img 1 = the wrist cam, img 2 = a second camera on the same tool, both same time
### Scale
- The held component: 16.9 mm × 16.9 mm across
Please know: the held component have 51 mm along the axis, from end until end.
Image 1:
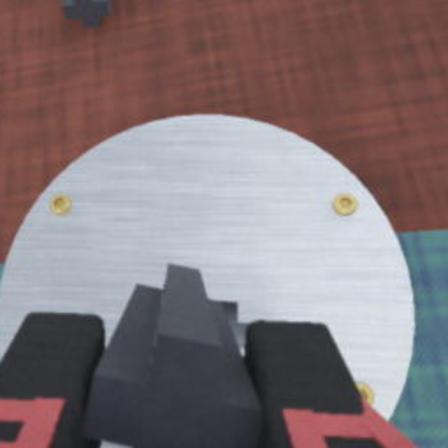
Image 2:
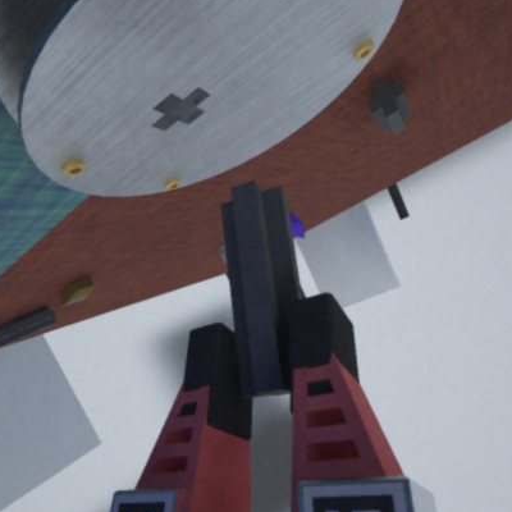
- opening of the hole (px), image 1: (224, 334)
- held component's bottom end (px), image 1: (175, 307)
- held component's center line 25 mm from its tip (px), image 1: (174, 344)
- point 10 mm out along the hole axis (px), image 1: (222, 327)
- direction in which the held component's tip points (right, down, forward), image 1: [0.04, -0.03, 1.00]
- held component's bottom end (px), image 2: (253, 201)
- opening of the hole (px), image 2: (180, 110)
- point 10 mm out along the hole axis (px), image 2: (196, 145)
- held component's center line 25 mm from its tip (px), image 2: (265, 288)
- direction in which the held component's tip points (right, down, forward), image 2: [-0.13, -0.97, 0.23]
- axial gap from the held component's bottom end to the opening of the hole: 30.7 mm
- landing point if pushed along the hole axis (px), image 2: (203, 90)
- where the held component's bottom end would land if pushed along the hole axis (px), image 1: (190, 335)
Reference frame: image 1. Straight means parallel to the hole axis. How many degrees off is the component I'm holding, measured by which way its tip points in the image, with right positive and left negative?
-6°
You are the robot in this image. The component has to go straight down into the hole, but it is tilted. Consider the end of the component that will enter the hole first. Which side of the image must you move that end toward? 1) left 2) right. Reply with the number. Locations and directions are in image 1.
2
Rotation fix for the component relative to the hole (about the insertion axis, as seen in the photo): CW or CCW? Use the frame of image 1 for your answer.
CCW
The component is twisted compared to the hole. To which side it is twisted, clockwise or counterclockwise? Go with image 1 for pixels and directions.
Clockwise
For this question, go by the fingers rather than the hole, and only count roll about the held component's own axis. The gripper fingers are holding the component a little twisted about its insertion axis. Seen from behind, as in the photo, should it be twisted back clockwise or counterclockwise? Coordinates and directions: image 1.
Counterclockwise
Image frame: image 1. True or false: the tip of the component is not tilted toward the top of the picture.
False
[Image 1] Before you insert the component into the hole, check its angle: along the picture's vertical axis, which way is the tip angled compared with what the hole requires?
Up
